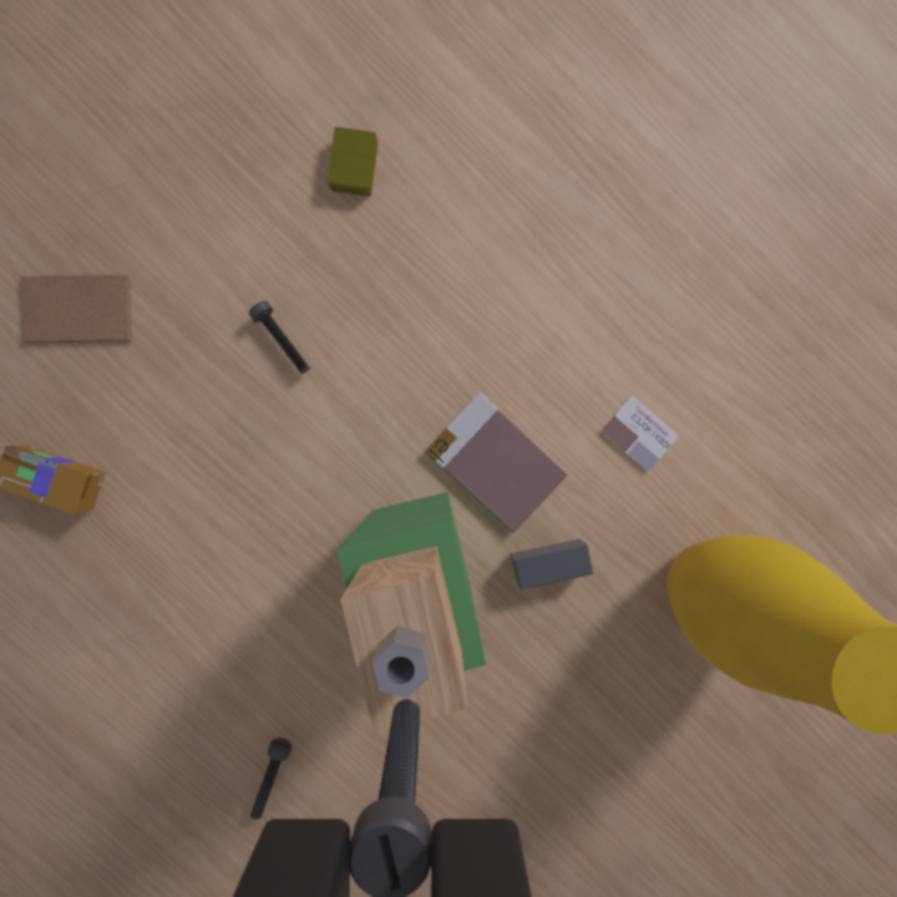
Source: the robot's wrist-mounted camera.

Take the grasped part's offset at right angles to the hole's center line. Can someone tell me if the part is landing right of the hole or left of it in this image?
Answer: It's landing right of it.

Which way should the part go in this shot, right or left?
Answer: It should go left.
